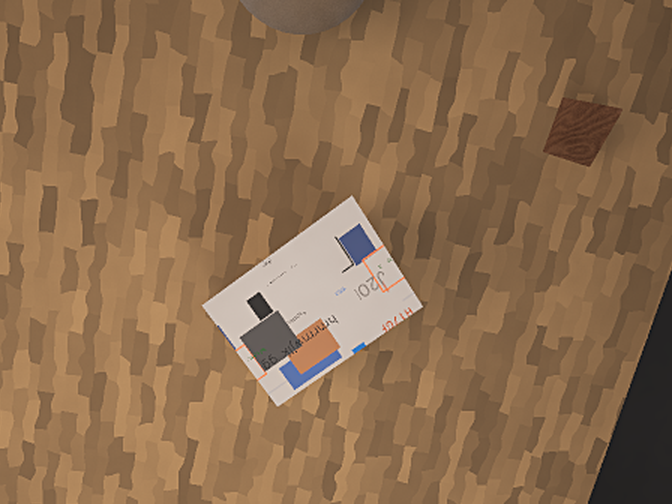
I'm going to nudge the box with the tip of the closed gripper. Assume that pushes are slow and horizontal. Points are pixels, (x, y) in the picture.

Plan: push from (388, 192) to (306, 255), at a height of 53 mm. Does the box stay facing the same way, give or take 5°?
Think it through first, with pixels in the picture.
In the picture, it goes mostly left.
The center of mass is at (308, 302).
The push's line passes above the center of mass.
Pushing left, above the center of mass, turns it counterclockwise.
Answer: No.
